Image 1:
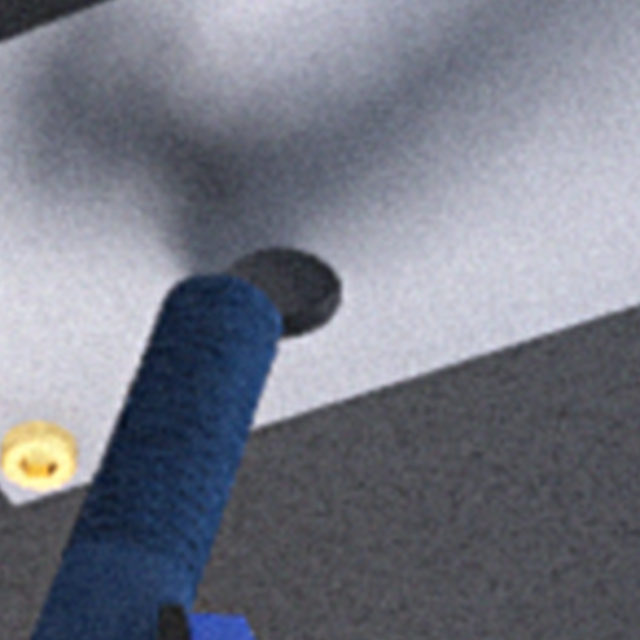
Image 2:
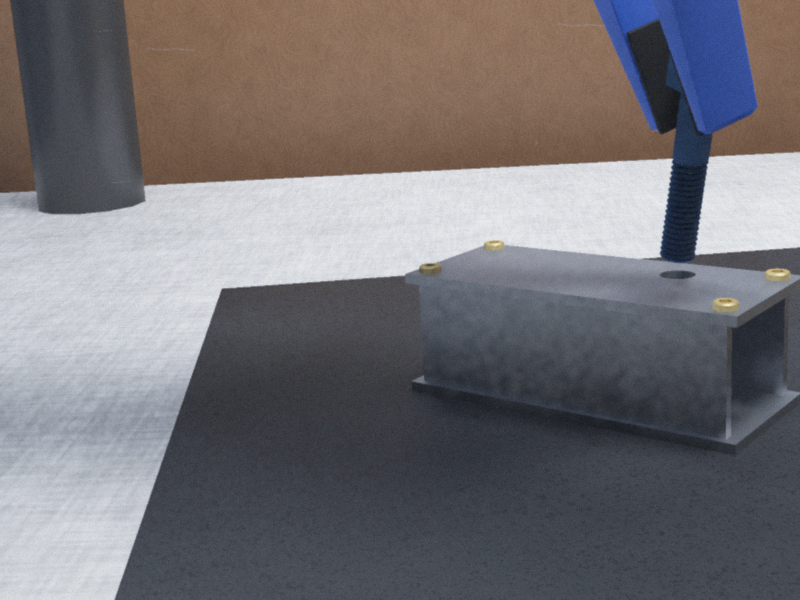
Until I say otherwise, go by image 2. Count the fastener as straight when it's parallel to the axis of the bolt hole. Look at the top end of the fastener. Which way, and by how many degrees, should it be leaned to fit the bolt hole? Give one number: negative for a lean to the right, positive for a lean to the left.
+7°
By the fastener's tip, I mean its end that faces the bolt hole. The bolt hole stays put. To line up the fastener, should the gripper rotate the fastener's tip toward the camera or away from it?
Rotate the tip 11° toward the camera.
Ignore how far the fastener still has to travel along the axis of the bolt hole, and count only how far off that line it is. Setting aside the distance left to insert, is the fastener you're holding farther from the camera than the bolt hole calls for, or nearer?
Nearer
